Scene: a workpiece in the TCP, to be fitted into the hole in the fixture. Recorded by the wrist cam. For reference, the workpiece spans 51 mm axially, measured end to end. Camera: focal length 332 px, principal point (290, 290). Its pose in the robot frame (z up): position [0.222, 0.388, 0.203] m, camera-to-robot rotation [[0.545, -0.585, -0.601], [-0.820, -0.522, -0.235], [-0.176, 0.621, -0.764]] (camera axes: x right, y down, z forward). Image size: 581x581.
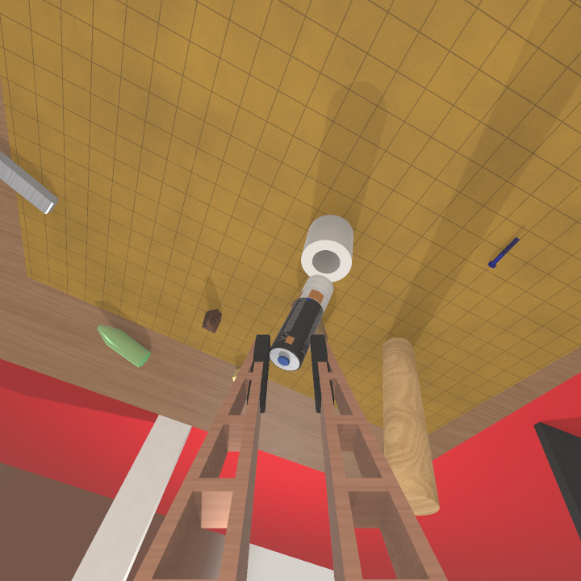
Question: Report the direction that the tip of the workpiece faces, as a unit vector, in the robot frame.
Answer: [0.11, -0.14, -0.98]
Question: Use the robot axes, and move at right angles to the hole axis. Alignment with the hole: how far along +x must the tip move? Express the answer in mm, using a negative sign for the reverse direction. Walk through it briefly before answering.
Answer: Move right ≈ 1.0 mm, along [0.49, -0.87, 0.00]
Move to the far side ≈ 10.2 mm, along [-0.87, -0.49, 0.00]
x: 1.0 × 0.49 + 10.2 × -0.87 = -8.4 mm
Answer: -8.4
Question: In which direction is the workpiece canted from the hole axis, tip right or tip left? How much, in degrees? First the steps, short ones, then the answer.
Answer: Tip at (320, 285)
50 mm back along its center line: (284, 359)
If it were straight, that would be at (306, 363)
The difference has a component of 22.6 px left
At about 2.53 px/mm, that's 22.6 / 2.53 = 8.9 mm
Its rear end leans asin(8.9 / 50) = 10° that way, so its tip points right
Answer: Right, 10°
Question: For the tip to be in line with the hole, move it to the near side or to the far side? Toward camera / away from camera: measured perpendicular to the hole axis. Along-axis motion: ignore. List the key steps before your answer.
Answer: Tip at (320, 285), hole at (326, 262)
Gap along the axis ≈ 37.0 mm
Pushed straight in, it lands at (326, 247)
Its miss has a component of 14.4 px to the near side
Scale that way ≈ 1.4 px/mm
Offset = 14.4 / 1.4 = 10.3 mm
Answer: Far side
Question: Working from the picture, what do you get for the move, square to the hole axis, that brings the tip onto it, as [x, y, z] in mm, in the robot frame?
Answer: [-8.4, -5.9, 0.0]
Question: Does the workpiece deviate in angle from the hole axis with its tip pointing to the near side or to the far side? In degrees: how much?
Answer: Near side, 1°
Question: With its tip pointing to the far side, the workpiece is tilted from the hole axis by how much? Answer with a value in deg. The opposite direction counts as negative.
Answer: -1
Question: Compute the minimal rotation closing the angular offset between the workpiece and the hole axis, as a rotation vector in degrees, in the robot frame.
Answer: [8, 6, 0]
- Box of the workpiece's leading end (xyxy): [306, 274, 333, 296]
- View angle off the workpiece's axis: 41°
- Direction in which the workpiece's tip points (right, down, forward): [0.35, -0.60, 0.72]
